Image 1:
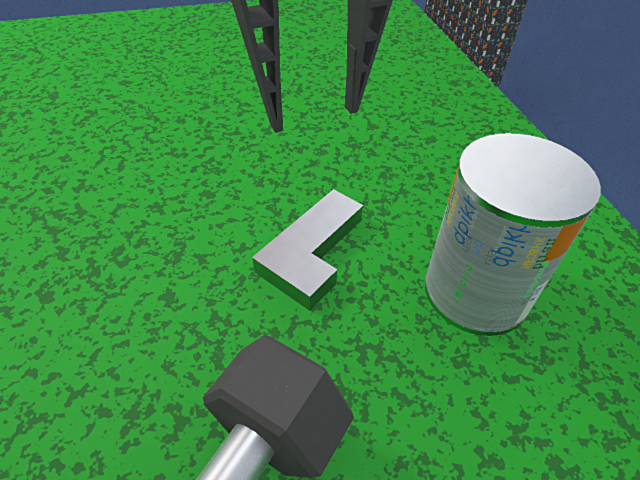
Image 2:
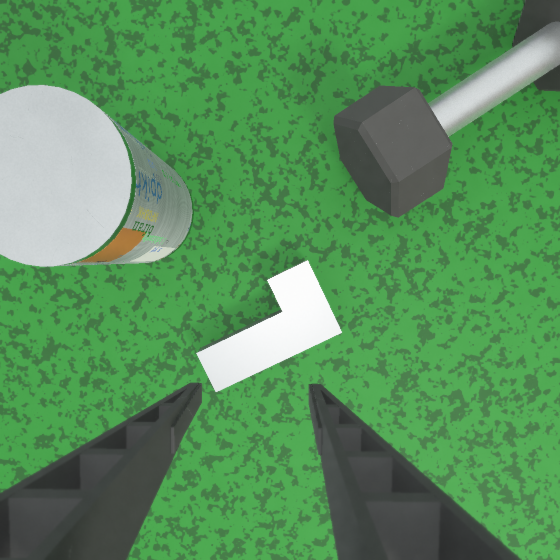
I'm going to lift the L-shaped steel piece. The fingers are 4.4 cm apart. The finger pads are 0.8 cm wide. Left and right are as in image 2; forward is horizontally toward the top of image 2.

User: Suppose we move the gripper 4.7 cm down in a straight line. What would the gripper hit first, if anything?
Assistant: Nothing
